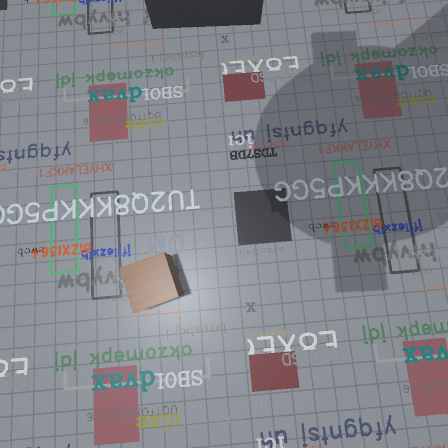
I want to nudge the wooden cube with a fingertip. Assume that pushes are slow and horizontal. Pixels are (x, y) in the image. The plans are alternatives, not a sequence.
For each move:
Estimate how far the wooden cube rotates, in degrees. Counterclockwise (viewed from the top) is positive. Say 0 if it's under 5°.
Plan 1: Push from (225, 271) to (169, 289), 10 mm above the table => -18
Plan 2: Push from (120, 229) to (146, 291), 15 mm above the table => 67
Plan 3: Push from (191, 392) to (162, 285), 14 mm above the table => 33
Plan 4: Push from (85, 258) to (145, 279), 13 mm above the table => -13
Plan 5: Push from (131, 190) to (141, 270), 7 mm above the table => 29
